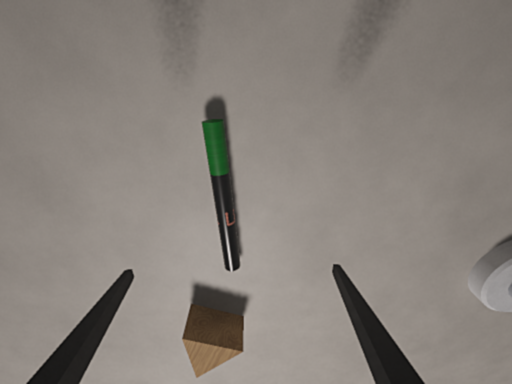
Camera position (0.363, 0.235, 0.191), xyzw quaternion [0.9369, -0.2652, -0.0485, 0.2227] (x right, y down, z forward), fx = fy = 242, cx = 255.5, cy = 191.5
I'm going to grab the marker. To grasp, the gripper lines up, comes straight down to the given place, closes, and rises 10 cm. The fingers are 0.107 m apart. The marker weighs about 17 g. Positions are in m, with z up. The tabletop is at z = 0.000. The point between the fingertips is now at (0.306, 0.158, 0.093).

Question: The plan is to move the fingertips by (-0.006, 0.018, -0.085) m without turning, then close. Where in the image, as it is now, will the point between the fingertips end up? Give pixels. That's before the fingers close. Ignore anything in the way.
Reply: (221, 184)

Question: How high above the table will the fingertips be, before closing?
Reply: 0.008 m

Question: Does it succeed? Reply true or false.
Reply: true

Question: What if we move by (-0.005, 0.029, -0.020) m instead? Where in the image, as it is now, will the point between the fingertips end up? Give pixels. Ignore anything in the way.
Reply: (200, 216)

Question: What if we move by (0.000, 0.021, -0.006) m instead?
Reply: (212, 236)
